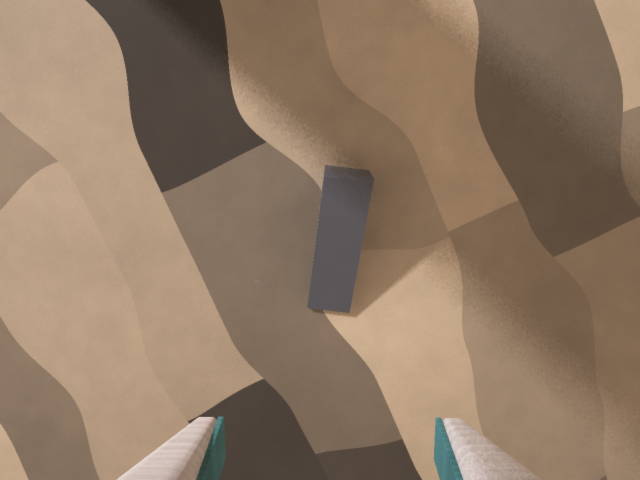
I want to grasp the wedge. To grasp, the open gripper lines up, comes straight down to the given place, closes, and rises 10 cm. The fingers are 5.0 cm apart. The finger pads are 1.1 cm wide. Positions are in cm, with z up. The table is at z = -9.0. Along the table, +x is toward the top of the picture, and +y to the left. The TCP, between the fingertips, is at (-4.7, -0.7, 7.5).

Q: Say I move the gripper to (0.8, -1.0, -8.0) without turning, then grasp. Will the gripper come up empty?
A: Yes.

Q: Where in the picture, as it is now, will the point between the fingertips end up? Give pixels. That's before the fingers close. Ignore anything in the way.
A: (336, 151)

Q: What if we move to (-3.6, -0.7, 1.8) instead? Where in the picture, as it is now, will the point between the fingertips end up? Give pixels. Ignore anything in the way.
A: (329, 307)
